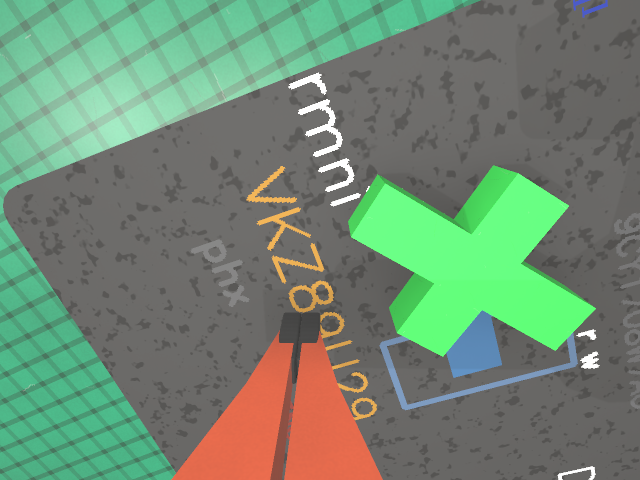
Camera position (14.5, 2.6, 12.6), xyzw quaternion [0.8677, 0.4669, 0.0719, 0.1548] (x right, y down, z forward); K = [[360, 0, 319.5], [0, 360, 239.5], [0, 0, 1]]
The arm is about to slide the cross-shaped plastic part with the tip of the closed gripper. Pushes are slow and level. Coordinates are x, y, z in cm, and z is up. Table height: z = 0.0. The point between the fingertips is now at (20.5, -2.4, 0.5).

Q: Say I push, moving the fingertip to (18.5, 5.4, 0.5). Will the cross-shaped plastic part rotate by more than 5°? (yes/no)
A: yes
